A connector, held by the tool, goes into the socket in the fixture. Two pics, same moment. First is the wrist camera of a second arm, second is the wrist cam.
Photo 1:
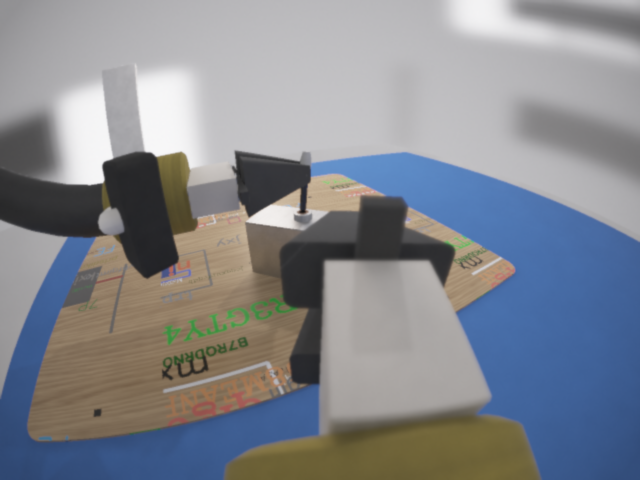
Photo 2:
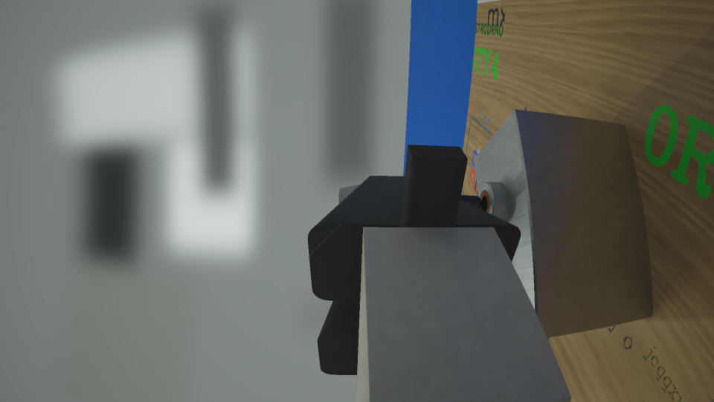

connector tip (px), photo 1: (302, 210)
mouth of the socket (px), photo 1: (302, 211)
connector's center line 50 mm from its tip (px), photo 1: (306, 155)
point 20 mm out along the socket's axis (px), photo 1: (301, 191)
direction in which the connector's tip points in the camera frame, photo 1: [-0.08, 0.90, 0.42]
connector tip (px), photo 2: (479, 204)
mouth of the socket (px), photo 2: (484, 204)
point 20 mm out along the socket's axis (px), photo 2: (434, 203)
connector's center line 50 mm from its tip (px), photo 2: (350, 197)
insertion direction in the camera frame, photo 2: [1.00, 0.01, 0.02]
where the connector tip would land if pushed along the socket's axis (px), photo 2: (484, 204)
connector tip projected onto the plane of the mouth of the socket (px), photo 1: (302, 211)
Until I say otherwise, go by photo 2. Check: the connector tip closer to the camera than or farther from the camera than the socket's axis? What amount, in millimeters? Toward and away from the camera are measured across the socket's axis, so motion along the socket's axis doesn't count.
farther, 0.2 mm
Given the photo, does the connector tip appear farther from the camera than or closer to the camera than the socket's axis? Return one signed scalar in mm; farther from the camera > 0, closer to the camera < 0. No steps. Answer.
+0.2
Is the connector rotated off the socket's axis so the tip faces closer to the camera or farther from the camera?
closer
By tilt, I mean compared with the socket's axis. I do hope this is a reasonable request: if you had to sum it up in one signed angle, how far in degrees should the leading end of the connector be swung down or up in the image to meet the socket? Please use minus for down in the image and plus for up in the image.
+2.3°
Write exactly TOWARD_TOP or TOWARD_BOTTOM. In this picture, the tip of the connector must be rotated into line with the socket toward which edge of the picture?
TOWARD_TOP
